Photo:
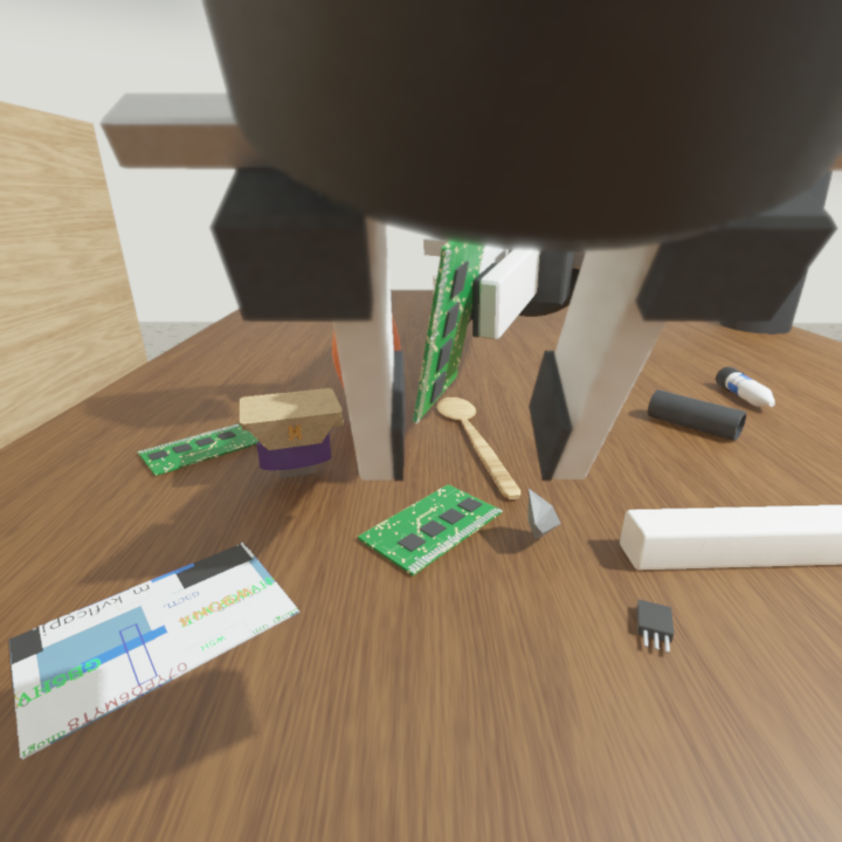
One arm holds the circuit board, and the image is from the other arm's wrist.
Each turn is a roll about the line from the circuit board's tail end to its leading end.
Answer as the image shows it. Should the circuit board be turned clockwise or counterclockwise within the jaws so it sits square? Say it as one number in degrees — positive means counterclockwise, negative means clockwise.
12.6

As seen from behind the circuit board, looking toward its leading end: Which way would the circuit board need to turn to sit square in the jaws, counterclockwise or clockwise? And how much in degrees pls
12.6° clockwise
